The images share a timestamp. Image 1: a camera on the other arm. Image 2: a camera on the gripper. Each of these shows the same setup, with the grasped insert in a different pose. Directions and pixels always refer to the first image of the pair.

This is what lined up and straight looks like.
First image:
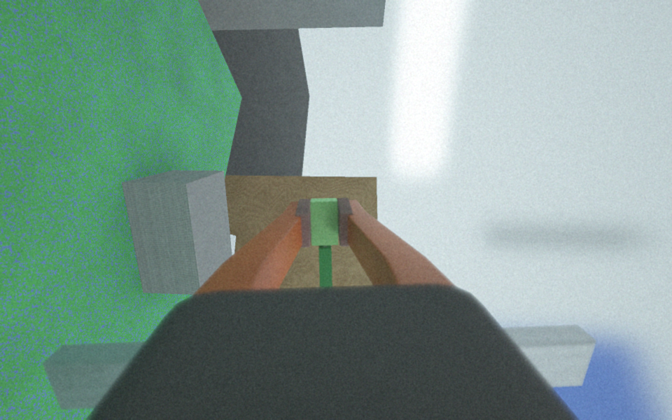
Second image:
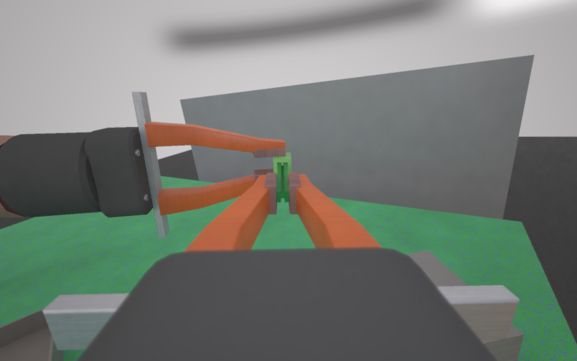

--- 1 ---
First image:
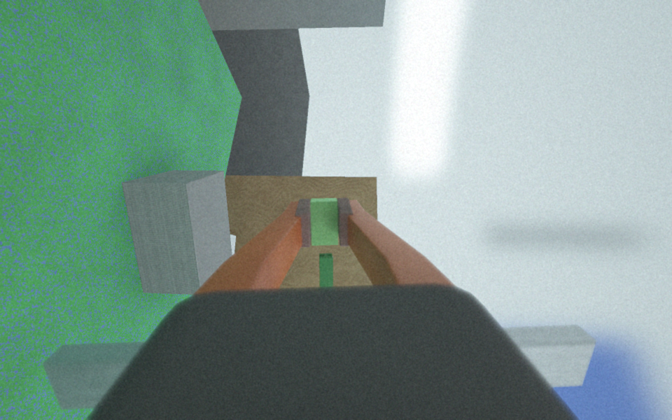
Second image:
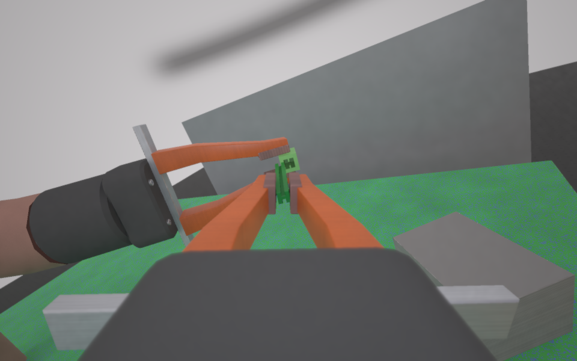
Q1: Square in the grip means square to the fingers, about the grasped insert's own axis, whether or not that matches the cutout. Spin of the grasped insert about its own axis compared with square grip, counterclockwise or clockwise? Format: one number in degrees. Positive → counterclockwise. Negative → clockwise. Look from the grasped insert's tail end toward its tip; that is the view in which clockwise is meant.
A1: 11
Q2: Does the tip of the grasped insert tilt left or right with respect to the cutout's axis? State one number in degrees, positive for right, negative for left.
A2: 1
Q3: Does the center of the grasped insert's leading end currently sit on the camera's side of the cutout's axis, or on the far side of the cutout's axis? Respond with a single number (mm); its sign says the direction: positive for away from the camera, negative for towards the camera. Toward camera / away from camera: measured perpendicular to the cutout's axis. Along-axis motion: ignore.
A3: -7.6
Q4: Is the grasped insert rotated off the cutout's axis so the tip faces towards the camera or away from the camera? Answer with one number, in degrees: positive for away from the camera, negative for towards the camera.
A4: -1
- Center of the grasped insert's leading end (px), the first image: (325, 255)
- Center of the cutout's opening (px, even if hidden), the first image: (324, 241)
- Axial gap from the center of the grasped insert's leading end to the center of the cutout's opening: 5.4 mm

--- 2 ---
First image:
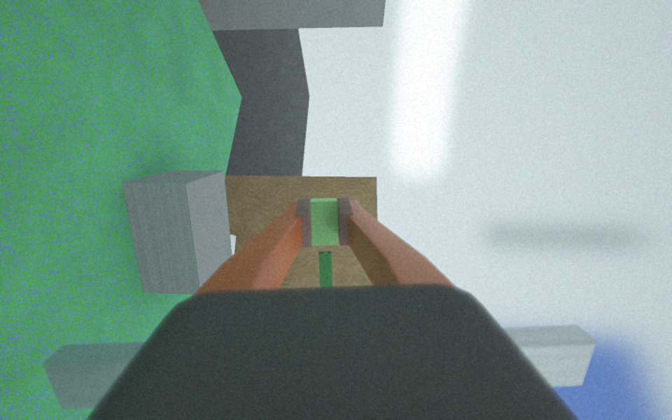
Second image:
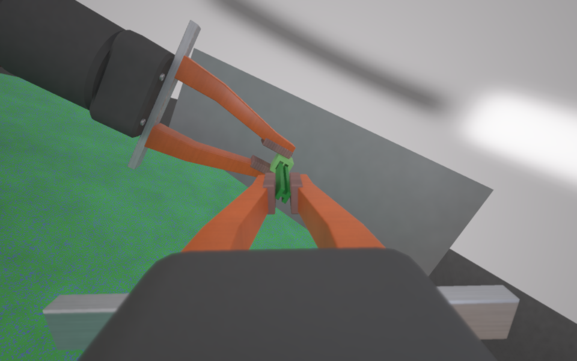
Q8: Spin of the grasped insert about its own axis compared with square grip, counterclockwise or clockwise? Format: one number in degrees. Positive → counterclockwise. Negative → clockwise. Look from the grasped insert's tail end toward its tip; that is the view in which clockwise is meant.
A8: -31
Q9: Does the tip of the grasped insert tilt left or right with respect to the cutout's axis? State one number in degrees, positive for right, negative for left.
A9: 0
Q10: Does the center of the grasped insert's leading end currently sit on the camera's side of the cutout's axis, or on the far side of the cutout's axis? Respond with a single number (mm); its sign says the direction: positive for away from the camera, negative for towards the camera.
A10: -0.3
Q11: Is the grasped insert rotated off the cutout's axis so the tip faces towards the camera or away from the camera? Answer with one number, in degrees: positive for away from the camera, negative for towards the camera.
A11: 0
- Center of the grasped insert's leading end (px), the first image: (325, 252)
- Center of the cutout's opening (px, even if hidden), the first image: (324, 241)
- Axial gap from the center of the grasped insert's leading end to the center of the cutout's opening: 6.3 mm

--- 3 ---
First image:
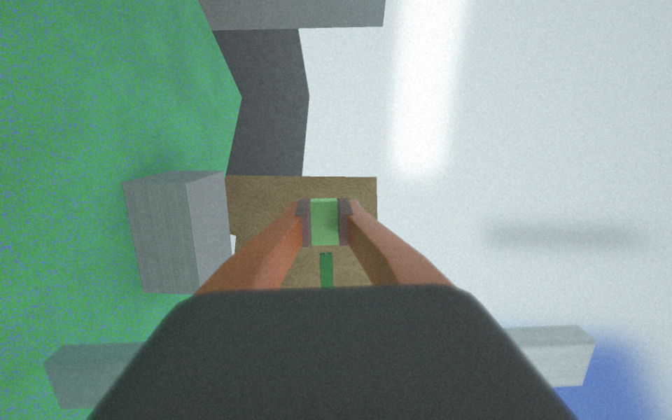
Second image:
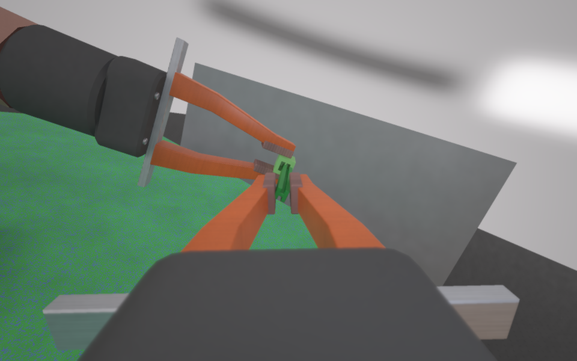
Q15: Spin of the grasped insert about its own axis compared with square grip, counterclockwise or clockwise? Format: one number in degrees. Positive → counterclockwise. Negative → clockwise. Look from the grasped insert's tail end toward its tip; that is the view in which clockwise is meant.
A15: -26
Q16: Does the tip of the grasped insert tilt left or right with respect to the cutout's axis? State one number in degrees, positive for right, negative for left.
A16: 0
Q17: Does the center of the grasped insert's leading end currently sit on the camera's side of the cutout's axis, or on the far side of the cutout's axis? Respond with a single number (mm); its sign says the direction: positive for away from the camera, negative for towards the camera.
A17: 1.8
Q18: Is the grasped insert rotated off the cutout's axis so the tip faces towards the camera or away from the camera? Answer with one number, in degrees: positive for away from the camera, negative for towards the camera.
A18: 3
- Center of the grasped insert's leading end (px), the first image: (326, 253)
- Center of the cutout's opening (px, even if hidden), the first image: (324, 241)
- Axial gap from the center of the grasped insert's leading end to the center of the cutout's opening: 7.6 mm
